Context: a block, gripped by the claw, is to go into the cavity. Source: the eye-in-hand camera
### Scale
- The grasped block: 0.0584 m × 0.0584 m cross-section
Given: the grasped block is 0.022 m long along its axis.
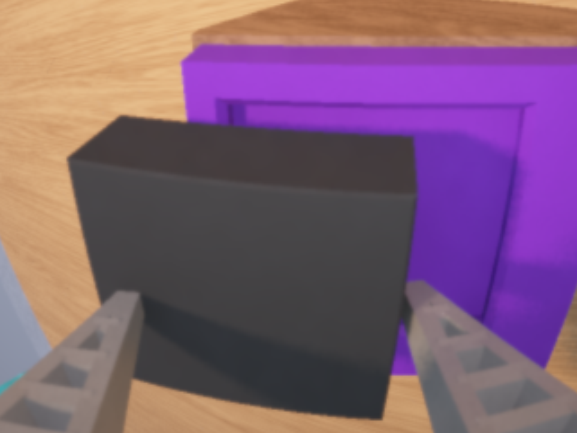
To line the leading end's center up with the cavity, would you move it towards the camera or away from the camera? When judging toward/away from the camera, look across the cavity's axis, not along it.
towards

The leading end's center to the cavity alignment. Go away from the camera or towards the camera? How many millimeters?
3.1 mm towards

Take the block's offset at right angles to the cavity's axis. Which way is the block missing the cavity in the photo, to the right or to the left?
It's missing it to the left.

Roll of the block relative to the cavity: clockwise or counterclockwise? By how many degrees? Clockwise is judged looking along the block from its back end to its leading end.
1.0° clockwise

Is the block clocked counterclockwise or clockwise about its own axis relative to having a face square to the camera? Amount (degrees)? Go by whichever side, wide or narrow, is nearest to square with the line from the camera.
18.4° counterclockwise

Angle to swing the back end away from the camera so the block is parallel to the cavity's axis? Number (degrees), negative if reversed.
+1.1
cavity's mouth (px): [370, 237]
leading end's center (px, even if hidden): [262, 248]
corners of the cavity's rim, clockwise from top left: [224, 107], [527, 112], [484, 329], [245, 318]
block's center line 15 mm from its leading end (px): [244, 293]
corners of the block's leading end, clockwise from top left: [124, 116], [410, 137], [385, 348], [158, 316]
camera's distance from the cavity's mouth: 11.8 cm
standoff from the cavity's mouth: 7.0 mm
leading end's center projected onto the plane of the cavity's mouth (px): [269, 229]
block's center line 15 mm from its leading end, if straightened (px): [246, 294]
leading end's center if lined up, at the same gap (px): [369, 257]
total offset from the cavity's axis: 22.6 mm
